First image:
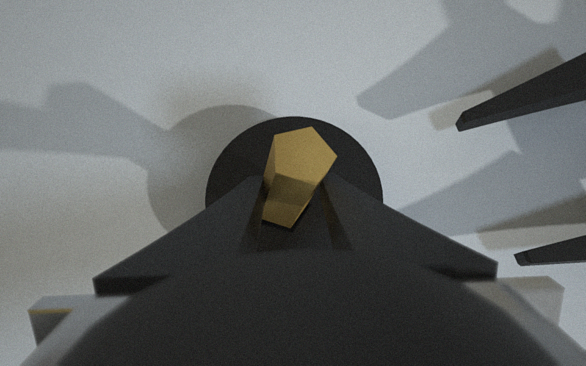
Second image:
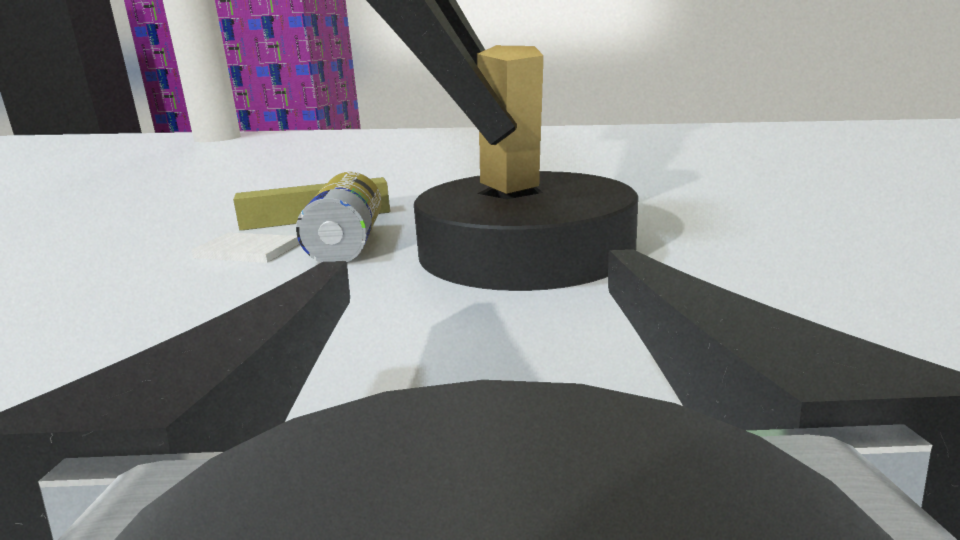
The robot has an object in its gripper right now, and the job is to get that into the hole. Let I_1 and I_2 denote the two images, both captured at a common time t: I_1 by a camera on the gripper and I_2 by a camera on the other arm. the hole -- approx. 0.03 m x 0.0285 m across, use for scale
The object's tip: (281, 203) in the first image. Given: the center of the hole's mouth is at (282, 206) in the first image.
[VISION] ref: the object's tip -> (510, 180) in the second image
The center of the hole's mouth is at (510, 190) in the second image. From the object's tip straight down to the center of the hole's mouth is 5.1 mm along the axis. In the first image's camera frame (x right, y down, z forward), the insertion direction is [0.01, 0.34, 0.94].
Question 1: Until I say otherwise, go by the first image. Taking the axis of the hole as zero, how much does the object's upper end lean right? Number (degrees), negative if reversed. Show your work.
Leading end at (281, 203)
50 mm back along its center line: (298, 165)
If it were straight, that would be at (277, 172)
The difference has a component of 22.1 px right
At about 2.22 px/mm, that's 22.1 / 2.22 = 10.0 mm
Its upper end leans asin(10.0 / 50) = 12° that way, so its leading end points left
Answer: 12

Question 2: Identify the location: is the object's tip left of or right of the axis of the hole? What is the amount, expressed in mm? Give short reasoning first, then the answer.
Leading end at (281, 203), hole at (282, 206)
Gap along the axis ≈ 5.1 mm
Pushed straight in, it lands at (281, 206)
Its miss has a component of 0.8 px left
Scale that way ≈ 1.7 px/mm
Offset = 0.8 / 1.7 = 0.5 mm
Answer: 0.5 mm left

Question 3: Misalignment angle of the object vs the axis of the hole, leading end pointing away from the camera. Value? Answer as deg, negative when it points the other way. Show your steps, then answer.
Leading end at (281, 203)
50 mm back along its center line: (298, 165)
If it were straight, that would be at (277, 172)
The difference has a component of 4.9 px farther from the camera
At about 2.06 px/mm, that's 4.9 / 2.06 = 2.4 mm
Its upper end leans asin(2.4 / 50) = 3° that way, so its leading end points closer to the camera
Answer: -3
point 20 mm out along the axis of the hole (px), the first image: (281, 196)
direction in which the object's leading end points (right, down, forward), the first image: [-0.18, 0.40, 0.90]
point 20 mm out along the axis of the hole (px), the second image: (509, 149)
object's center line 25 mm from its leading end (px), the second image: (511, 130)
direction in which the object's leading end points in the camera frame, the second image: [0.02, 0.84, 0.54]
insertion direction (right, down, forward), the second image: [0.05, 0.93, 0.36]
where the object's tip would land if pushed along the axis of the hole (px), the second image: (511, 190)

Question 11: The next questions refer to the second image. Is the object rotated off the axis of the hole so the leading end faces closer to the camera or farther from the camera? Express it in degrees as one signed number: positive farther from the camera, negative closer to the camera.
12

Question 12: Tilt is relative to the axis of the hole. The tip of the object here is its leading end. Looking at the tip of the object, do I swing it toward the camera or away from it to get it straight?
Toward

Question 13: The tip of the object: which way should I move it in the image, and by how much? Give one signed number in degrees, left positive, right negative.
-2°

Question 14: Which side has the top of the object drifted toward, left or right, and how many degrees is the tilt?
Right, 2°
